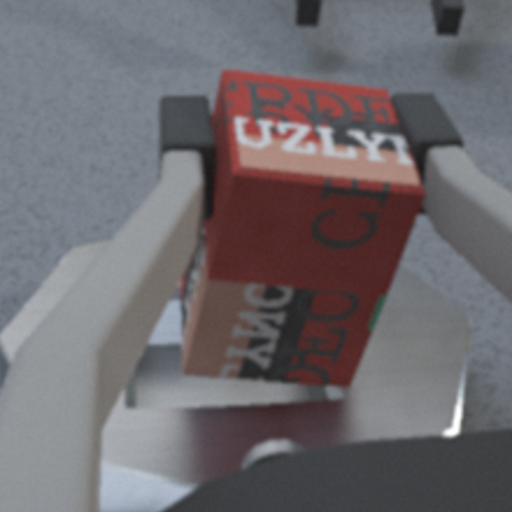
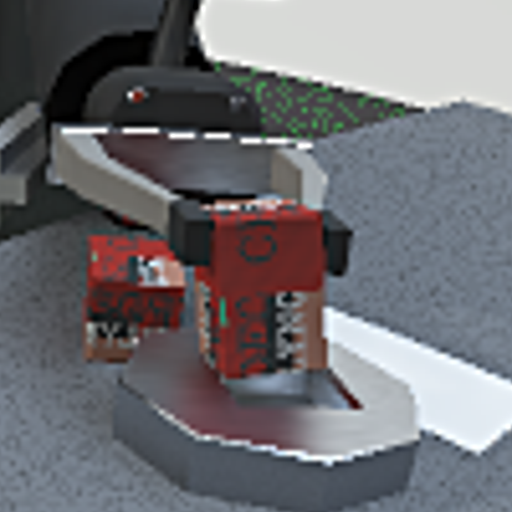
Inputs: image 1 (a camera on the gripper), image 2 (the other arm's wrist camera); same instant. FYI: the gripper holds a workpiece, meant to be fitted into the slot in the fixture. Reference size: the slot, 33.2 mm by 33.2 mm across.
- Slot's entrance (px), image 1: (224, 340)
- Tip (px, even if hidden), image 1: (259, 326)
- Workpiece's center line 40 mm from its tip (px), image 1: (313, 147)
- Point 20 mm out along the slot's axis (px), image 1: (228, 248)
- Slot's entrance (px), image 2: (281, 378)
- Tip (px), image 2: (261, 361)
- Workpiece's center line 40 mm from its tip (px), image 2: (254, 223)
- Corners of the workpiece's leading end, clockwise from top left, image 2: (203, 353), (292, 345), (322, 370), (228, 379)
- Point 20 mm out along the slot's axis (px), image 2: (292, 314)
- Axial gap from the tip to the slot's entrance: 4.3 mm
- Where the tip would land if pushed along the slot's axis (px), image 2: (259, 375)
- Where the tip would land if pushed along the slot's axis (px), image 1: (258, 345)
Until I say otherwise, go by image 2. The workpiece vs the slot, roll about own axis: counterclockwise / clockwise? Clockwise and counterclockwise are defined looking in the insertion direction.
Clockwise
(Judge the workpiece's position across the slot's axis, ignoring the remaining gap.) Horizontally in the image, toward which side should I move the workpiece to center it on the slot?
The right.
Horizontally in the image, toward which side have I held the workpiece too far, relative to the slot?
The left.
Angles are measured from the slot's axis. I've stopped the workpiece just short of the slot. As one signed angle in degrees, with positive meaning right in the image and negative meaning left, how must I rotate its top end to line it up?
11.0°
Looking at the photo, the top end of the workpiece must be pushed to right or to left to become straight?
right
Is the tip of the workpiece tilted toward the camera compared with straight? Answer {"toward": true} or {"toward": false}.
{"toward": true}
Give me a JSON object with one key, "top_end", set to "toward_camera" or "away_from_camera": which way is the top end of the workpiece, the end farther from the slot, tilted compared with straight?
{"top_end": "away_from_camera"}
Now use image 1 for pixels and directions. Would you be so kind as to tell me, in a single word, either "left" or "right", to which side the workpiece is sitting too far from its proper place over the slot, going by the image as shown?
right
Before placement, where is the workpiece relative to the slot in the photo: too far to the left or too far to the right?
It's too far to the right.
